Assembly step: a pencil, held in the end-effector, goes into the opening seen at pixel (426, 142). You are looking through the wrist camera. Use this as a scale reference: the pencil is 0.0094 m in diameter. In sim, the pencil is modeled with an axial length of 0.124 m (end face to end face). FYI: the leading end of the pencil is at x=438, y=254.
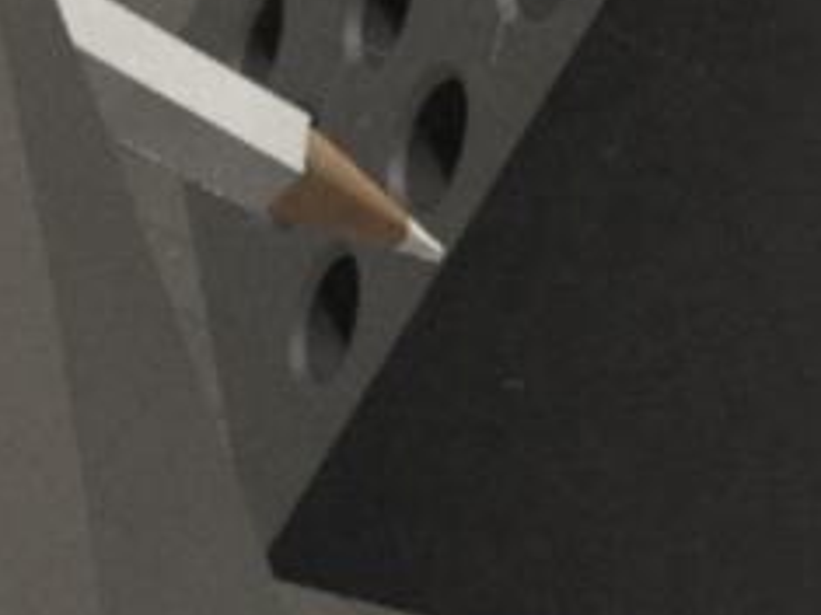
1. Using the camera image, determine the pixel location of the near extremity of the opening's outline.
x=457, y=149
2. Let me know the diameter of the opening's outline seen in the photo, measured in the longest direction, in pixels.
140
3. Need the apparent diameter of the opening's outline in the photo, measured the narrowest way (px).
61
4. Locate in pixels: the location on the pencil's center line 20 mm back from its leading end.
x=251, y=148
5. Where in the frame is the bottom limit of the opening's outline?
x=409, y=210
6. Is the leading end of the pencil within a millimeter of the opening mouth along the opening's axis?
Yes
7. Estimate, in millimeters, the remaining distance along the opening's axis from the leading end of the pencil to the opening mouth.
0.3 mm
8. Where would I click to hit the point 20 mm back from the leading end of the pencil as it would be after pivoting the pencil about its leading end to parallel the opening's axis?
x=202, y=186
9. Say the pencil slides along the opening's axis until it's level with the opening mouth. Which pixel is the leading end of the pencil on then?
x=441, y=255
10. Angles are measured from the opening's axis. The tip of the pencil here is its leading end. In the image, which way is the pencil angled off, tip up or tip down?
Tip down
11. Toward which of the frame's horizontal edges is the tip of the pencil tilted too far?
Toward the bottom edge
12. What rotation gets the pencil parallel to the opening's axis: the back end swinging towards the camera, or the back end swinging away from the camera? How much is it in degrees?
15° away
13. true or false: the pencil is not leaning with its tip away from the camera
false
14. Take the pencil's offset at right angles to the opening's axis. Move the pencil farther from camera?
Yes
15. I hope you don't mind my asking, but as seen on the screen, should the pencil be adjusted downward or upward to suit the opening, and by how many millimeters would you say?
Upward, 8.3 mm
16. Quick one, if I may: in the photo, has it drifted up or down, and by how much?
Down, 8.3 mm
